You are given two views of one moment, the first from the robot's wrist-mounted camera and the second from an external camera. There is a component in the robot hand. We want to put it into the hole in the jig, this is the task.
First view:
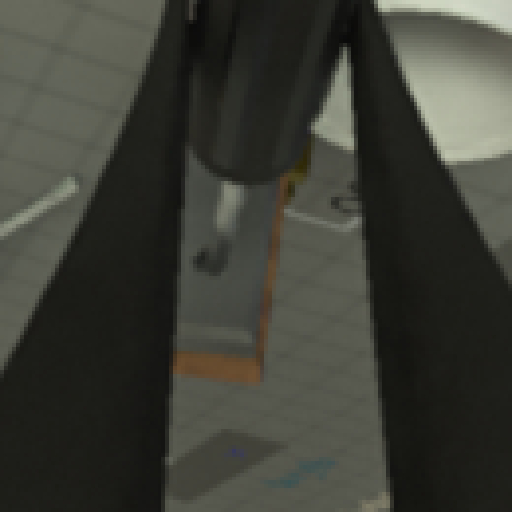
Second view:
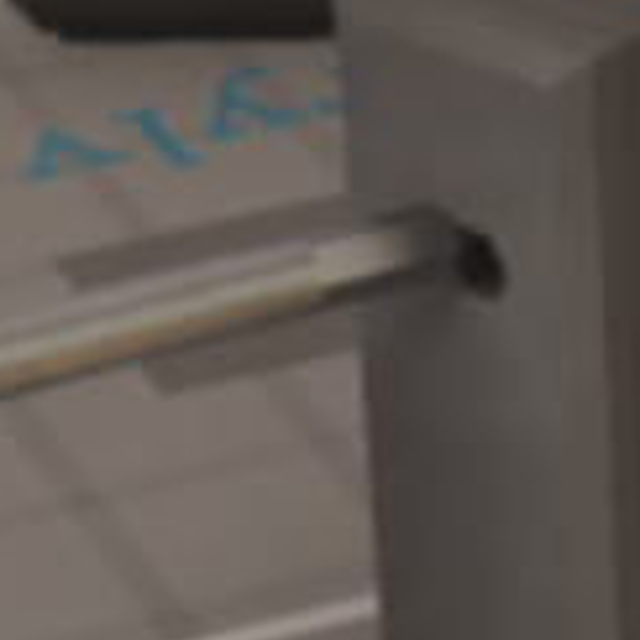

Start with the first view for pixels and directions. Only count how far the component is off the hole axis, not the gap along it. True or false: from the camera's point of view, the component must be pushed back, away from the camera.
True

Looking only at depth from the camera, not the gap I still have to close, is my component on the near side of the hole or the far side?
It's on the near side.

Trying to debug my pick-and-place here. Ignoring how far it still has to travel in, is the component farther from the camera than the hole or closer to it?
Closer

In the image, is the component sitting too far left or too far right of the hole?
Right

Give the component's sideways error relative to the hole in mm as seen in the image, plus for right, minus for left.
+2 mm

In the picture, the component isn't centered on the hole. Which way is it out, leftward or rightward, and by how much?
Rightward, 2 mm

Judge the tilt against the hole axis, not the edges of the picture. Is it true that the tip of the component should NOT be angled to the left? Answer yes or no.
yes

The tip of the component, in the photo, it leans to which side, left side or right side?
left

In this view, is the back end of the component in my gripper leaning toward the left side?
No

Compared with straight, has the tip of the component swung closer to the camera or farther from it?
farther
